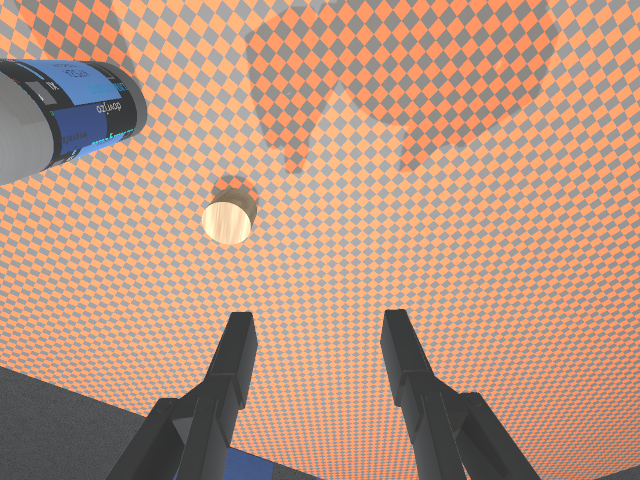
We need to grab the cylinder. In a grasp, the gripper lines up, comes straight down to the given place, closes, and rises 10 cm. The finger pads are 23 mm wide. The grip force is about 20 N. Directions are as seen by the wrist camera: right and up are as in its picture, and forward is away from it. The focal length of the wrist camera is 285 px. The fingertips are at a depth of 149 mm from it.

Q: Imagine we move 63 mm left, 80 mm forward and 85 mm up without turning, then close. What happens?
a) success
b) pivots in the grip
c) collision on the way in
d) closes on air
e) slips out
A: e

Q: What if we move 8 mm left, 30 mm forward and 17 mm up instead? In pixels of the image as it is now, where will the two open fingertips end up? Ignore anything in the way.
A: (253, 287) and (358, 285)

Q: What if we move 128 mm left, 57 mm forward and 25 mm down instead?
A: (96, 338) and (187, 337)

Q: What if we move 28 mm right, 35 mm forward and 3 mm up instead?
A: (311, 307) and (413, 306)

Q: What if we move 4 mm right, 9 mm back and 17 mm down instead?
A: (260, 369) and (394, 366)
